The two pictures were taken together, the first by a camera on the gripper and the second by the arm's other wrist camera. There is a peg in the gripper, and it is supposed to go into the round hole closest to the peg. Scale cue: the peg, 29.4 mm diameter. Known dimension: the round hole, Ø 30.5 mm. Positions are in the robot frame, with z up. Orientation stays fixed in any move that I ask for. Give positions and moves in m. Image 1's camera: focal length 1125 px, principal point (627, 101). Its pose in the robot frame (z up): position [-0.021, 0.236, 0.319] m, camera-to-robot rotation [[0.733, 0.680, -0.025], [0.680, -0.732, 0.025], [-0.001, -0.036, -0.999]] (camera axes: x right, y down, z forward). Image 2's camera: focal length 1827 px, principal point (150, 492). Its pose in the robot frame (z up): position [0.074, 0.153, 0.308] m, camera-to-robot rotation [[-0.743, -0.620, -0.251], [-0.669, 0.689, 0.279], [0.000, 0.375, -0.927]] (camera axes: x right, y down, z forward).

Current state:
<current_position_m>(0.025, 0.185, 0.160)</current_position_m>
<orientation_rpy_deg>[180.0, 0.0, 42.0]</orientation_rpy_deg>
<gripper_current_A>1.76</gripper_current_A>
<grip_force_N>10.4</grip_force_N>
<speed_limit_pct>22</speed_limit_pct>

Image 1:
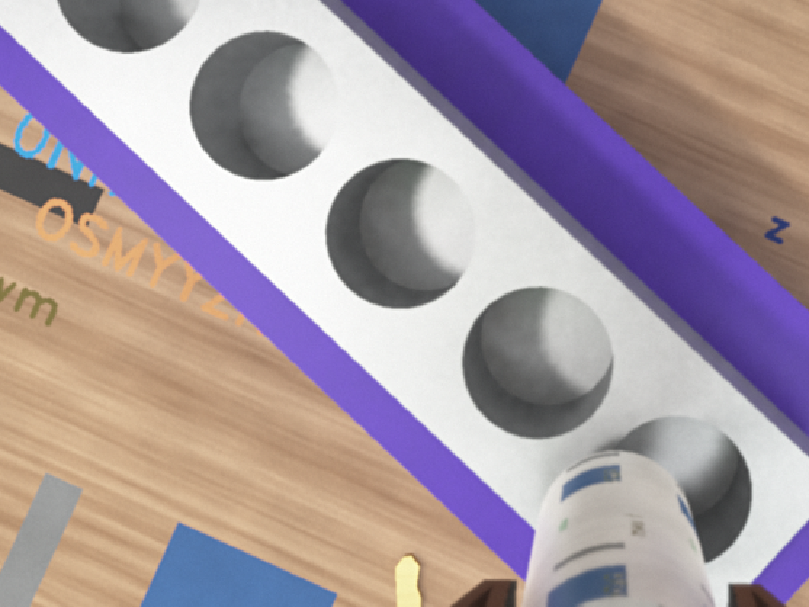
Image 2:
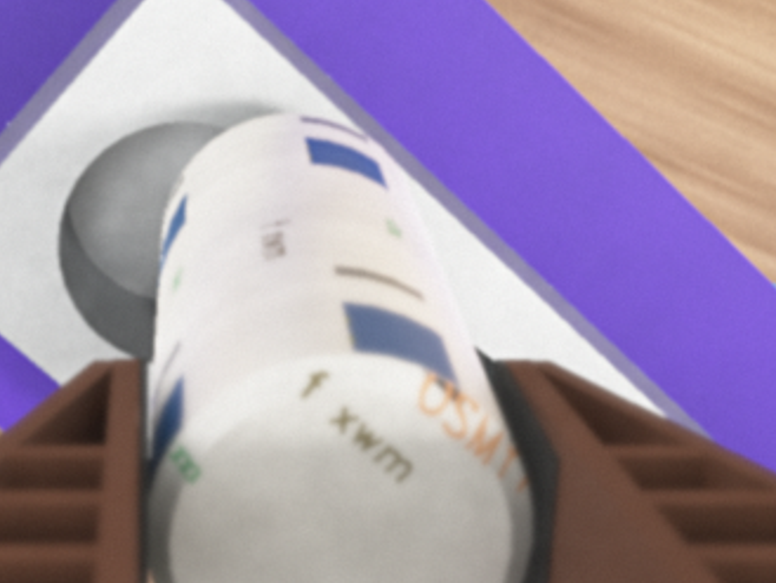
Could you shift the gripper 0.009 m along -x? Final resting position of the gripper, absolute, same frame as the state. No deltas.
(0.016, 0.185, 0.160)
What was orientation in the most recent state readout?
[180.0, 0.0, 42.0]
